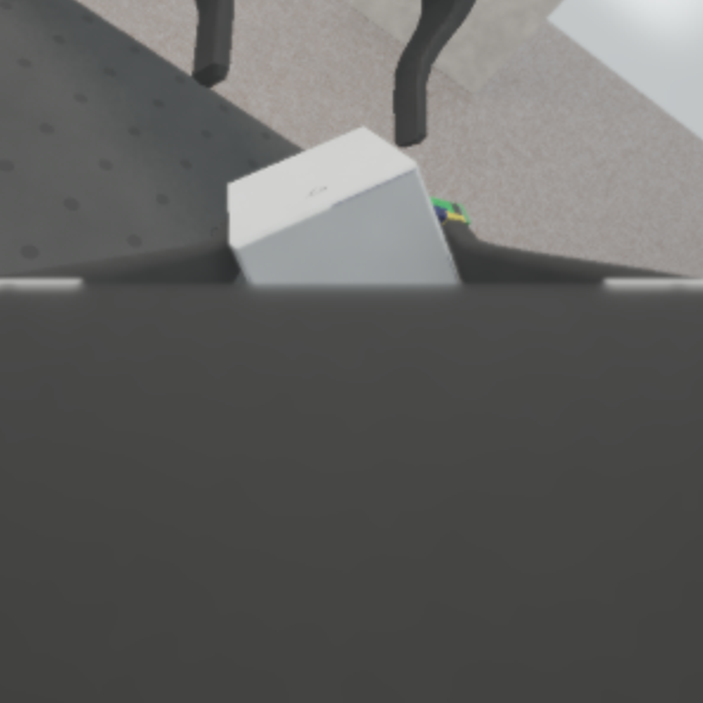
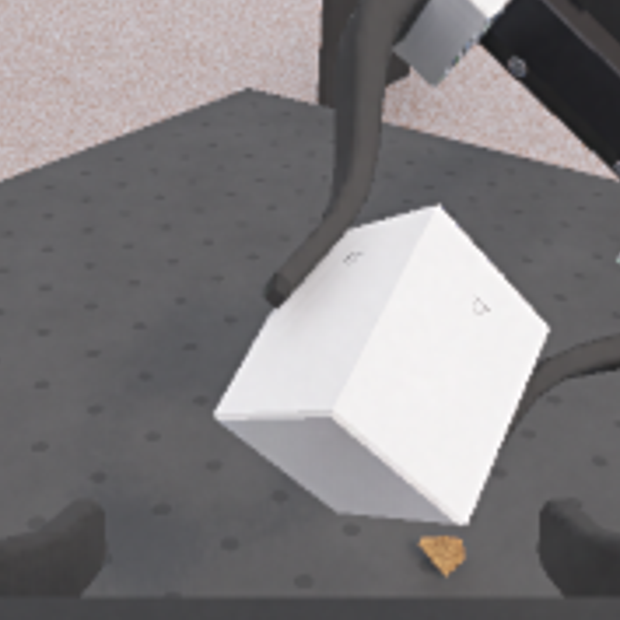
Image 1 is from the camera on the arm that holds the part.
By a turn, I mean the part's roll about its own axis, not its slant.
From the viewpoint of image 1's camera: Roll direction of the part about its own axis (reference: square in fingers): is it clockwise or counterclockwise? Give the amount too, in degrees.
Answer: 21° counterclockwise
